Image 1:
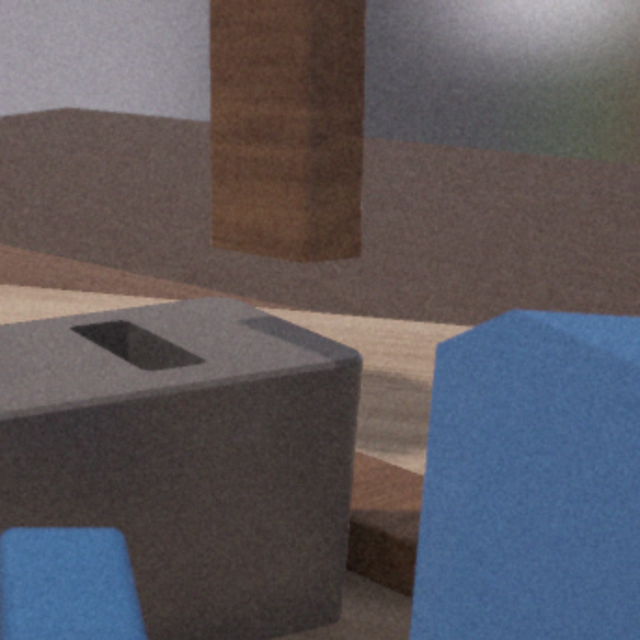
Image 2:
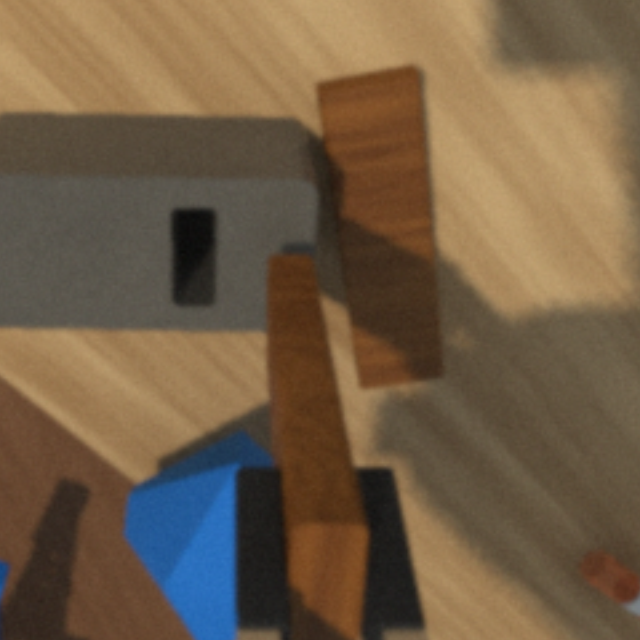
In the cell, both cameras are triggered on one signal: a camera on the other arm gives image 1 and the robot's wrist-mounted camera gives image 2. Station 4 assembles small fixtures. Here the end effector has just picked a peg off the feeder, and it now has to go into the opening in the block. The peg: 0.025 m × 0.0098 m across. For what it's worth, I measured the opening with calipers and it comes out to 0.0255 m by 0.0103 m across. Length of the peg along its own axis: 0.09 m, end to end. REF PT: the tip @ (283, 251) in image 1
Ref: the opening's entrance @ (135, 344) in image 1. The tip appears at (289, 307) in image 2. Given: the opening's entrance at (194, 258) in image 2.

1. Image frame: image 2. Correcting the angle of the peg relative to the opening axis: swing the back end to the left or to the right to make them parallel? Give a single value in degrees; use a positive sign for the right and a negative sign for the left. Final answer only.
0
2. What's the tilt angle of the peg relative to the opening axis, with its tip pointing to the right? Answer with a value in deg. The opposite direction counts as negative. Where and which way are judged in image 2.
0
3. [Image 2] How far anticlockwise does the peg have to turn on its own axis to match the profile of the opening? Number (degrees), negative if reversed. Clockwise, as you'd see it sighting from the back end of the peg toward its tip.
-1
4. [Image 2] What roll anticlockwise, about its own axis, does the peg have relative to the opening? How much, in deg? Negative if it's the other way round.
1
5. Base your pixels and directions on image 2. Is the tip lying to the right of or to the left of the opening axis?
Right
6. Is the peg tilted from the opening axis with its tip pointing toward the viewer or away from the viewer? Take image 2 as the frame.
Away
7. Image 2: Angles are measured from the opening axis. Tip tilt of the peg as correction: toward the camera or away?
As correction, the tip should be tilted 5° toward the camera.
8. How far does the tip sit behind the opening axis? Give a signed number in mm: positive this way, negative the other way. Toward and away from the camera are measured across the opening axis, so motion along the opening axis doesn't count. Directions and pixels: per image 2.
5.8
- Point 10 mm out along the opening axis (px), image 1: (136, 277)
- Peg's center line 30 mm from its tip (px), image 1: (283, 37)
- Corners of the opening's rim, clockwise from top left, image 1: (66, 327), (125, 319), (210, 362), (146, 372)
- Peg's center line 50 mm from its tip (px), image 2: (304, 432)
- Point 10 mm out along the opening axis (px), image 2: (192, 279)
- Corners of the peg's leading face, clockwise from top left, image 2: (267, 254), (313, 254), (309, 356), (265, 356)
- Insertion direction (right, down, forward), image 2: [0.00, -0.54, 0.84]
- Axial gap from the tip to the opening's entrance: 12.7 mm
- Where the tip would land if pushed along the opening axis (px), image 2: (286, 279)
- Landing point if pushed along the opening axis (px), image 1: (277, 334)
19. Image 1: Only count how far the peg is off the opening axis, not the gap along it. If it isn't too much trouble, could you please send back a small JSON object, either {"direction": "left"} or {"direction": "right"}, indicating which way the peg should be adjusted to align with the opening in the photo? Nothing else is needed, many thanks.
{"direction": "left"}
